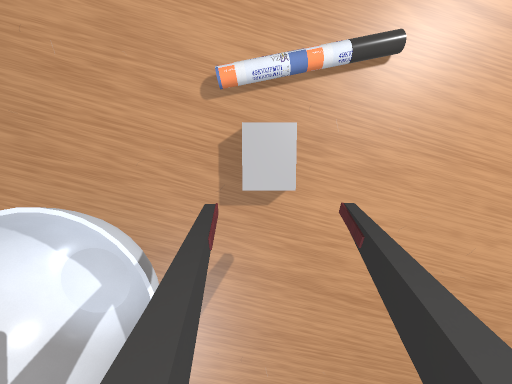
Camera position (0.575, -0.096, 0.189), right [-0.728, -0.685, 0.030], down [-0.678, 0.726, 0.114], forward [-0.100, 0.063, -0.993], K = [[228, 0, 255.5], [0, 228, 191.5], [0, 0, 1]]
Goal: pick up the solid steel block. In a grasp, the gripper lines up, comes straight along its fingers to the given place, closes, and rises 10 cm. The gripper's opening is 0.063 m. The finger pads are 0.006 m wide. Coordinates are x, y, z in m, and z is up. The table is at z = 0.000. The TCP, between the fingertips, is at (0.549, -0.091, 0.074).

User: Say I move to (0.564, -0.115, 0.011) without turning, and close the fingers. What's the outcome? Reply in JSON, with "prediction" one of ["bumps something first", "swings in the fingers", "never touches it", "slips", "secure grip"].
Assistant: {"prediction": "secure grip"}

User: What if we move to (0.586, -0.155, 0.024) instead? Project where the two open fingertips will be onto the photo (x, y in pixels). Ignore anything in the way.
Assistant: (250, 93) and (339, 94)

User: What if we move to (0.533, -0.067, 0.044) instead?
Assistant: (216, 242) and (312, 241)

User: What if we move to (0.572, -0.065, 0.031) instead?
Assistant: (175, 202) and (265, 201)

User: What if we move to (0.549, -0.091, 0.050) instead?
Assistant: (223, 201) and (325, 200)
